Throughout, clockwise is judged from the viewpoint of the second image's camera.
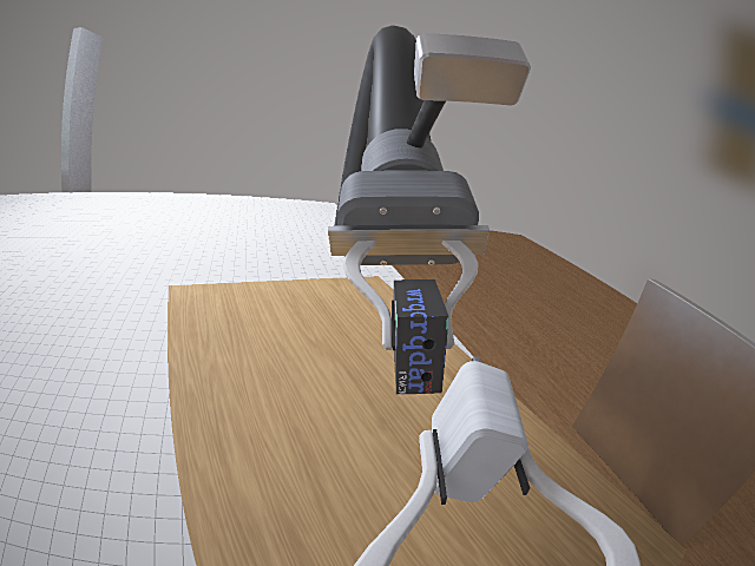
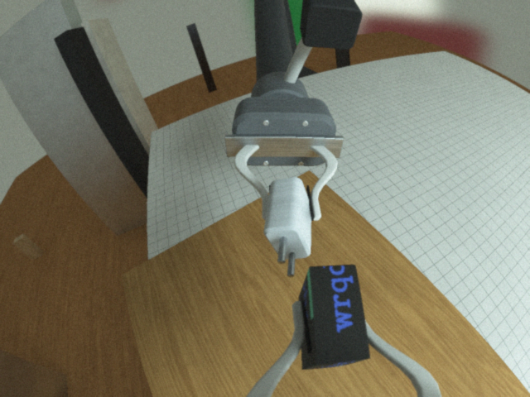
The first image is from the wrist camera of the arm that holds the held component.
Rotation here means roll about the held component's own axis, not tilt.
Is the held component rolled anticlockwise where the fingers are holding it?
yes
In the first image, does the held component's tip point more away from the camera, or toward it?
away
